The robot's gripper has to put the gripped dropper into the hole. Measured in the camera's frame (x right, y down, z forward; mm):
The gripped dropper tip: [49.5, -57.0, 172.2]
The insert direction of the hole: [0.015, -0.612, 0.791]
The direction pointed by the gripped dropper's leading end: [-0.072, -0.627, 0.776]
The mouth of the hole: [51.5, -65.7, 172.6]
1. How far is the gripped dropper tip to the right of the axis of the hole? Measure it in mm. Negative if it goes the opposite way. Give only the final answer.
-1.9

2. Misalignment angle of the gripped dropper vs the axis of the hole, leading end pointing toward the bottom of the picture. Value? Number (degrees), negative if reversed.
-1

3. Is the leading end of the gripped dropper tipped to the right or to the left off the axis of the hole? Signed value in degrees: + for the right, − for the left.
-5

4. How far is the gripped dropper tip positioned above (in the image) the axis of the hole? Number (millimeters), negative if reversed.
-6.6
